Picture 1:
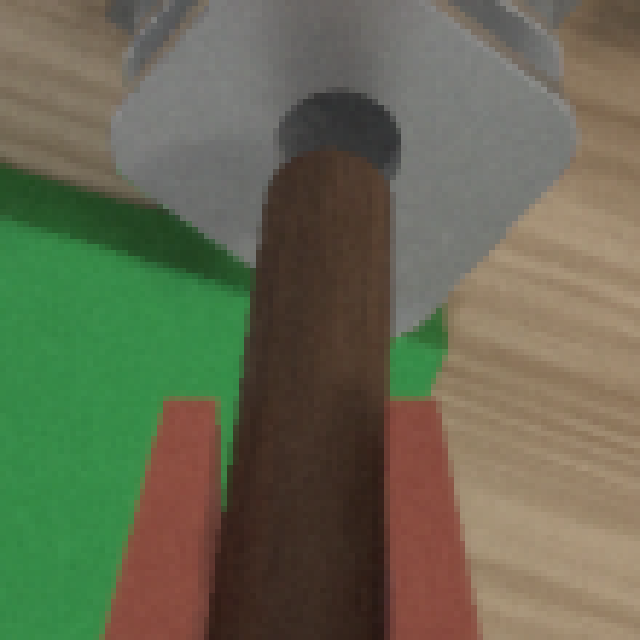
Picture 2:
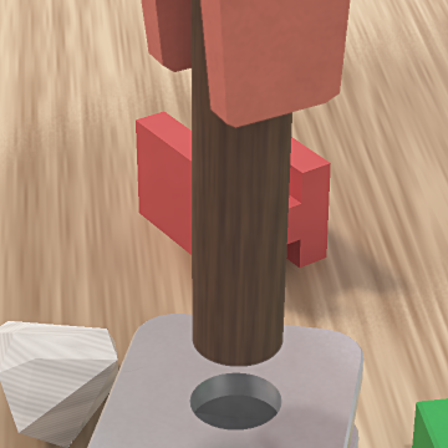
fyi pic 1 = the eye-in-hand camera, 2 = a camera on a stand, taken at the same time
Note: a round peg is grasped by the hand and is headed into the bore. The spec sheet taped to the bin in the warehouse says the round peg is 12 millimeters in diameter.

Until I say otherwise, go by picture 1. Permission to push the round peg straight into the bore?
No. Move the round peg 0.8 mm to the right. Then guide it straight in.
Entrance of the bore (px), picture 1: (338, 147)
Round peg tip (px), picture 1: (328, 206)
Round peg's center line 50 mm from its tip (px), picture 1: (299, 586)
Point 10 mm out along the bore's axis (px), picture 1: (337, 201)
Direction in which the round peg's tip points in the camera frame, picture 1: [0.03, -0.34, 0.94]
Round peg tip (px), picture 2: (237, 338)
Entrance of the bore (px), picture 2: (235, 400)
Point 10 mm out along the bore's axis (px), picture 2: (236, 341)
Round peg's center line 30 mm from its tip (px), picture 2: (241, 140)
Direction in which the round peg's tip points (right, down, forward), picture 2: [-0.06, 0.81, 0.59]
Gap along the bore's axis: 11.2 mm
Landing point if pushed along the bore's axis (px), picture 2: (237, 404)
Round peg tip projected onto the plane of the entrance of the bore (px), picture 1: (329, 146)
